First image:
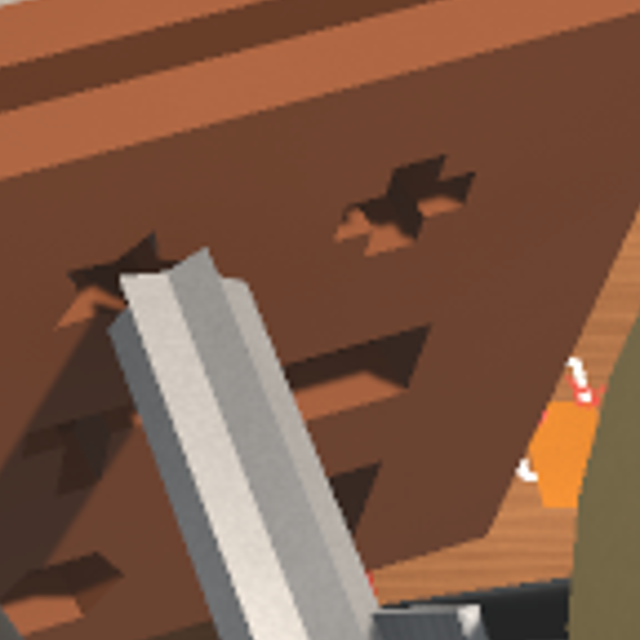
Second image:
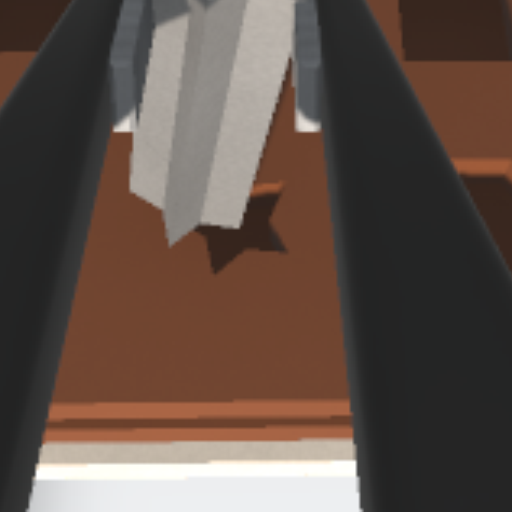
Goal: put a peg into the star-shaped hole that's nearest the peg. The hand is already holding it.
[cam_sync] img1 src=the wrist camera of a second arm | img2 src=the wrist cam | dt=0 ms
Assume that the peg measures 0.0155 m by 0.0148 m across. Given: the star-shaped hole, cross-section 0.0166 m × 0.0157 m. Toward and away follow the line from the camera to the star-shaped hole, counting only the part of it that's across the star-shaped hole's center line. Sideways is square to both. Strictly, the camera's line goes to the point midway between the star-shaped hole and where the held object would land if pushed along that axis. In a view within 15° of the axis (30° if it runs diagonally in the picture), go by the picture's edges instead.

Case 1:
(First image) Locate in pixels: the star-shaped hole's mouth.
(121, 283)

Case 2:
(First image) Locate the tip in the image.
(172, 293)

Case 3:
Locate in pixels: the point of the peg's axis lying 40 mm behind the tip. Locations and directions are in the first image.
(297, 617)

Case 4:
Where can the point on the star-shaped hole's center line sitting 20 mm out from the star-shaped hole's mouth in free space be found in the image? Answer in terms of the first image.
(203, 433)

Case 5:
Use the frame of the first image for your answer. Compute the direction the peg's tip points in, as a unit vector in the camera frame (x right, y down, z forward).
[-0.18, -0.76, 0.62]

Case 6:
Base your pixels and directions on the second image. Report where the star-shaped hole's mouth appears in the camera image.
(234, 217)

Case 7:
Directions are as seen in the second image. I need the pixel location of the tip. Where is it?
(190, 193)

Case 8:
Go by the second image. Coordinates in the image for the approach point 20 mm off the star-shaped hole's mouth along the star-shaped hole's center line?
(231, 149)

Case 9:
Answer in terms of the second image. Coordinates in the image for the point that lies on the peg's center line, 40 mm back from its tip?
(219, 33)

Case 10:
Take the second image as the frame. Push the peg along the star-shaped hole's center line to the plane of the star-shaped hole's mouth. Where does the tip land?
(191, 196)

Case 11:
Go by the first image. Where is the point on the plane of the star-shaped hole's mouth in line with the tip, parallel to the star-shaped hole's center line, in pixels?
(168, 286)

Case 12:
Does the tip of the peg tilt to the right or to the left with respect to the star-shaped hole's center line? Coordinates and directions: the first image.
right

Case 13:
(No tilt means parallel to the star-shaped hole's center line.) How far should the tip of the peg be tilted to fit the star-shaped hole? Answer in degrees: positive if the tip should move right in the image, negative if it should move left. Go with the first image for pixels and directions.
-7°

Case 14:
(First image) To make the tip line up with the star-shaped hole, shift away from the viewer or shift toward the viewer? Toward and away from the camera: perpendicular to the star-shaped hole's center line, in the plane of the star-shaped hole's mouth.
toward

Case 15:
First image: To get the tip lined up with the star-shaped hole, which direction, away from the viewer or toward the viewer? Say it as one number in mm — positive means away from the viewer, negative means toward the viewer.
-5
